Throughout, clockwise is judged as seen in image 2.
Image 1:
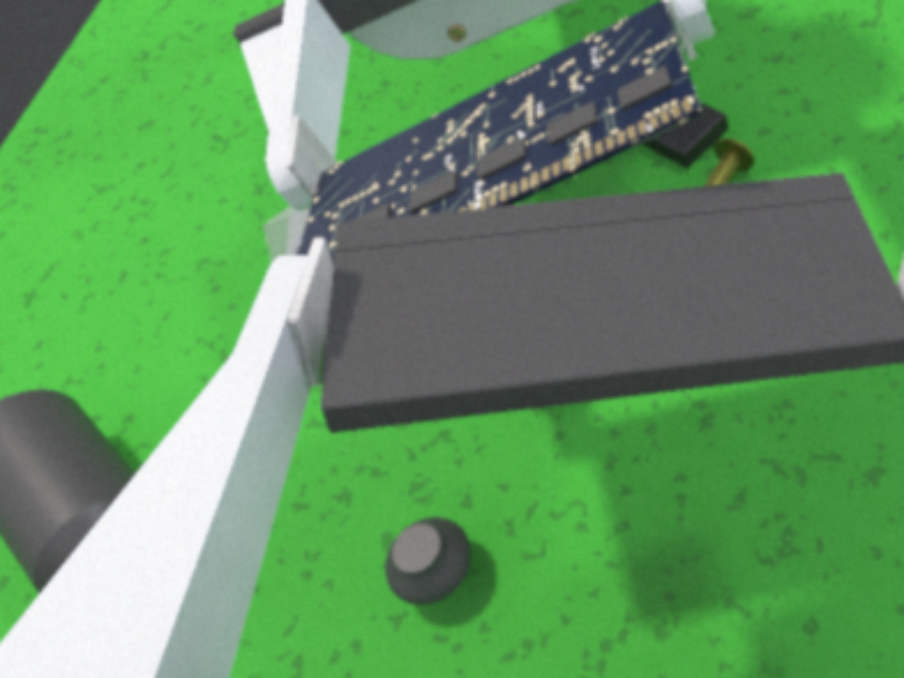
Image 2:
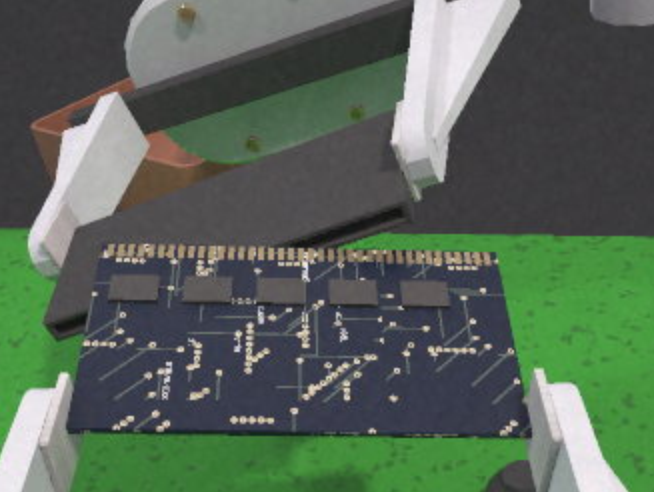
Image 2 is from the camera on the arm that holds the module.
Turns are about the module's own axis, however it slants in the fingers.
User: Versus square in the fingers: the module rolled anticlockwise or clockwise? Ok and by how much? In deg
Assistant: 3.2° clockwise
